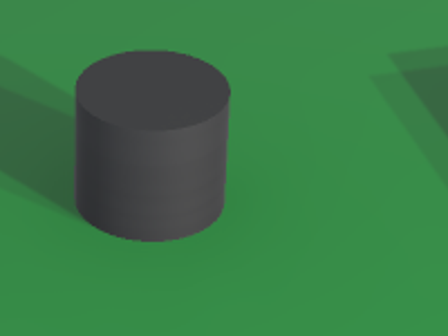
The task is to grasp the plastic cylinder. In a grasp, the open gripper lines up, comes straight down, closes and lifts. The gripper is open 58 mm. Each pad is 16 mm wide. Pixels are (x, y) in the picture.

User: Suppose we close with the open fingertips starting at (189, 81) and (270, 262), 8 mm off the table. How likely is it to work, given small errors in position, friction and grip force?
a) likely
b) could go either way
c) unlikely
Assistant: b
